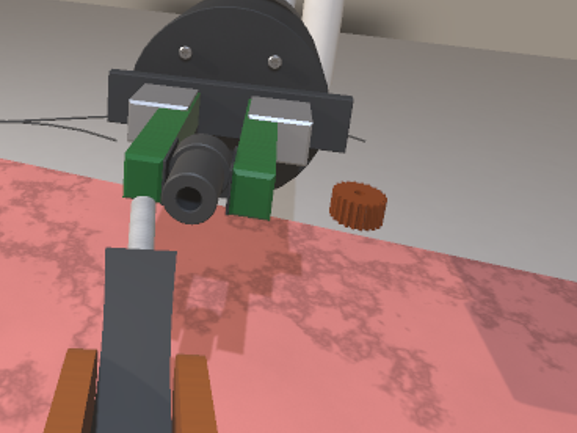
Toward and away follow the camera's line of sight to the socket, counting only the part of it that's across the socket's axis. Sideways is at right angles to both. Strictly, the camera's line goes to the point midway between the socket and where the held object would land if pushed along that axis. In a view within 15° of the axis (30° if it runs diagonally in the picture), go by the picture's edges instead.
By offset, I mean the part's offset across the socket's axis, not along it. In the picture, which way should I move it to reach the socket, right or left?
right
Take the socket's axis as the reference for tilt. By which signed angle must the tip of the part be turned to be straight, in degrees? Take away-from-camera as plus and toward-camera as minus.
+21°
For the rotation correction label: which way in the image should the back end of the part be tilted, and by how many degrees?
Left, 19°
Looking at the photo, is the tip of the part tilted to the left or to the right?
To the left.
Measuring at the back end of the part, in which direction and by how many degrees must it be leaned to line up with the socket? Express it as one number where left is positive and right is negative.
+19°
